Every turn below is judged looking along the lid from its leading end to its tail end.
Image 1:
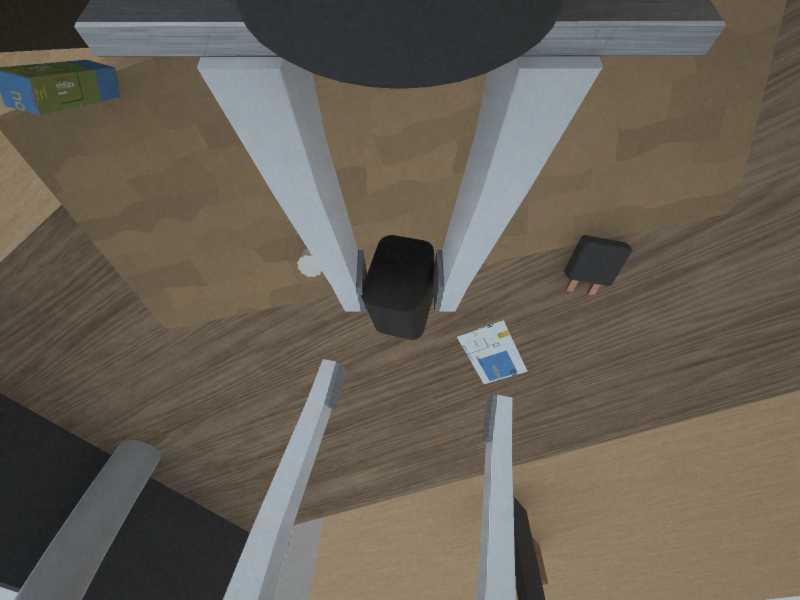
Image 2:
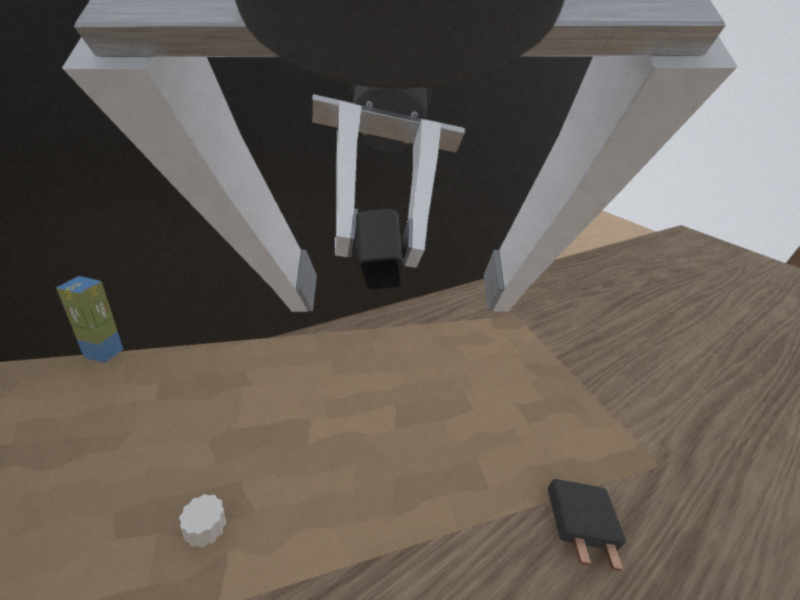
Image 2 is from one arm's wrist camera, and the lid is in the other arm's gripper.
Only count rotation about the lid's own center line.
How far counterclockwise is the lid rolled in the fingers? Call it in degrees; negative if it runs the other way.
16
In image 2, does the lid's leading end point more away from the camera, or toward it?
Toward
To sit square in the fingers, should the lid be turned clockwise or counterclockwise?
Clockwise
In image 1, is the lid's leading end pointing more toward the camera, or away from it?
Away
